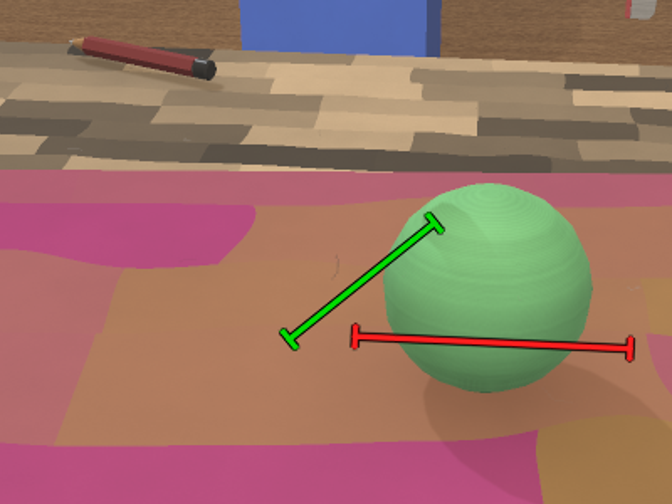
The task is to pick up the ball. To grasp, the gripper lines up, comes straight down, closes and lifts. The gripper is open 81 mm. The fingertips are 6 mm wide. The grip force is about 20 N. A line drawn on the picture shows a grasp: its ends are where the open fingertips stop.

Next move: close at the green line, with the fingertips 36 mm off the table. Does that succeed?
No.
